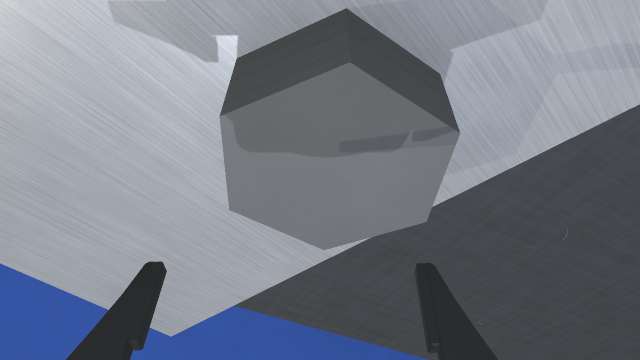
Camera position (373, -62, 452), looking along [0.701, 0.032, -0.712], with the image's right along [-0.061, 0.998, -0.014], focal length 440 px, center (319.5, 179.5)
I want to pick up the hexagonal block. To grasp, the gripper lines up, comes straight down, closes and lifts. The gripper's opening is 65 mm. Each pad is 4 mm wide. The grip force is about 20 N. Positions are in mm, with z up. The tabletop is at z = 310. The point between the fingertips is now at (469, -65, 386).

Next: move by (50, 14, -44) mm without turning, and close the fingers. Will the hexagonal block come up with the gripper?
No.

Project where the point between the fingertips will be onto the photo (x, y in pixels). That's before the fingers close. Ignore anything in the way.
(329, 249)

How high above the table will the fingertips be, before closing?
32 mm
